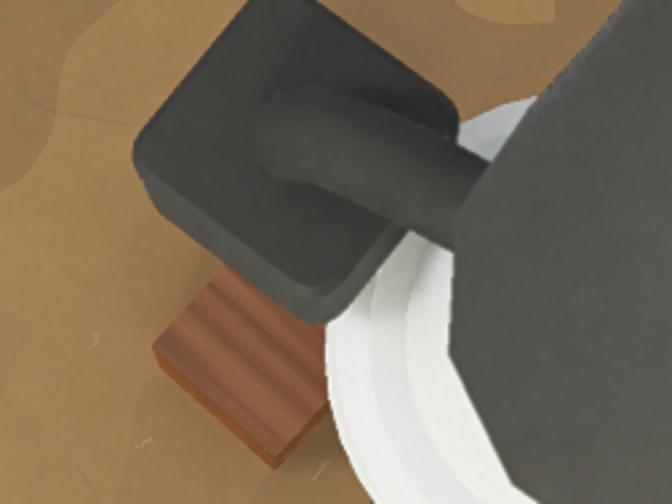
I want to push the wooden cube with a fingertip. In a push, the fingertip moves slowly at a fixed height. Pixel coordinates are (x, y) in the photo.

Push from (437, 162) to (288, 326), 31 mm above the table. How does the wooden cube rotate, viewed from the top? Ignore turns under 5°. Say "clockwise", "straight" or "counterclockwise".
straight
